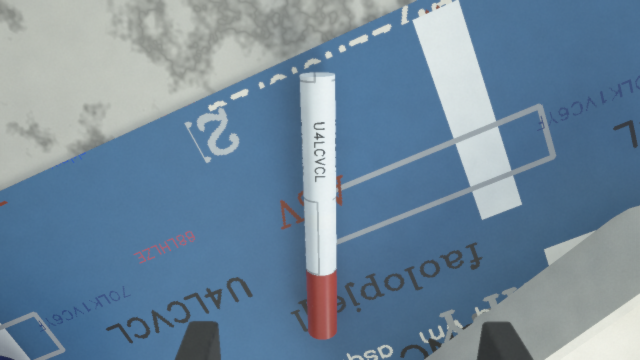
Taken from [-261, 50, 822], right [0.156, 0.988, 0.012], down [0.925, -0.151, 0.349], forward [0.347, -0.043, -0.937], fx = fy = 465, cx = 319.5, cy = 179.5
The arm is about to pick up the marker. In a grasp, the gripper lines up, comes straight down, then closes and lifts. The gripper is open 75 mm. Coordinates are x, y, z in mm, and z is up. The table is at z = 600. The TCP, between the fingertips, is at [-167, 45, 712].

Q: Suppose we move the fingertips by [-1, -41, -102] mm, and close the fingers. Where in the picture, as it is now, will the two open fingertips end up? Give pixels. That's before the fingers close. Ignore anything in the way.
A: [178, 218] and [328, 219]

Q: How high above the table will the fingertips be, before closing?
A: 10 mm

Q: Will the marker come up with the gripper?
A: No.

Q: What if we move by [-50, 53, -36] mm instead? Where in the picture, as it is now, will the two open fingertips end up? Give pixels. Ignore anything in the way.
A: [366, 125] and [597, 126]

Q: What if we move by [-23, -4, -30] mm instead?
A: [210, 232] and [433, 233]

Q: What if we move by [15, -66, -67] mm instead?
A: [111, 292] and [280, 292]

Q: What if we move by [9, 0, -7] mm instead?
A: [231, 357] and [471, 357]

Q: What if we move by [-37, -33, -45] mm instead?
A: [129, 191] and [338, 193]

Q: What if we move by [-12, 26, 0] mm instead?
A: [300, 303] and [566, 304]
